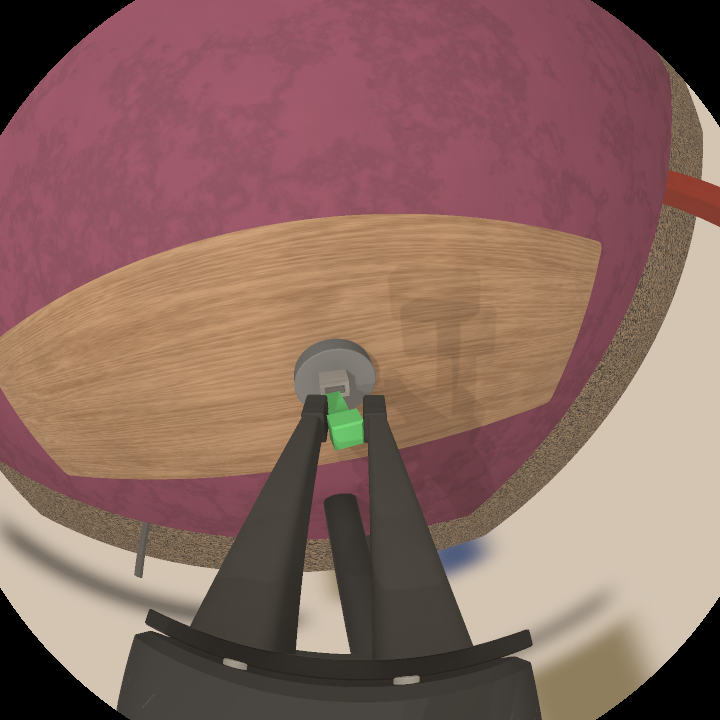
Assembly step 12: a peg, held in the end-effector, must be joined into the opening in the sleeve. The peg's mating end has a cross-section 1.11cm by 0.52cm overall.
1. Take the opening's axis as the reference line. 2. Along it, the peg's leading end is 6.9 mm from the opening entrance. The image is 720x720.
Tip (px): (330, 396)
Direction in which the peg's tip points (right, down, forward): [-0.34, -0.42, 0.84]
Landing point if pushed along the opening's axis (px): (329, 389)

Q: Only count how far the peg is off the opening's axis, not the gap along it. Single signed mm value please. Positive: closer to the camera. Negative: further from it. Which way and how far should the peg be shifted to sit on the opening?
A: -2.0

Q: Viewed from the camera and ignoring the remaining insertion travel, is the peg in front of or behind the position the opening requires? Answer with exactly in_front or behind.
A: in_front
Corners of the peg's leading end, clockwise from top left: (321, 394), (339, 391), (340, 398), (322, 402)
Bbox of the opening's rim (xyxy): [324, 385, 345, 395]
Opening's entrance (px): (335, 390)

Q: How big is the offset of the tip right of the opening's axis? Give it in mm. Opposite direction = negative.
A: -3.2

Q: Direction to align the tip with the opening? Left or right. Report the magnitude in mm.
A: Right, 3.2 mm

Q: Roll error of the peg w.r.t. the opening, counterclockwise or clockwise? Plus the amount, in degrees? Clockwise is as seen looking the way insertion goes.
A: 0.0°

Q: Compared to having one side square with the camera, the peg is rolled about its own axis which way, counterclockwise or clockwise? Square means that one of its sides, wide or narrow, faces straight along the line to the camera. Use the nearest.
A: Clockwise
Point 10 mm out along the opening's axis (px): (337, 401)

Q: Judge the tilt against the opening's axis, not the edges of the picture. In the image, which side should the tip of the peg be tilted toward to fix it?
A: Right

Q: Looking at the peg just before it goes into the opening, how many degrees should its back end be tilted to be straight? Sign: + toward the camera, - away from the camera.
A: -6.7°

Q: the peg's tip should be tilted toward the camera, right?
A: yes
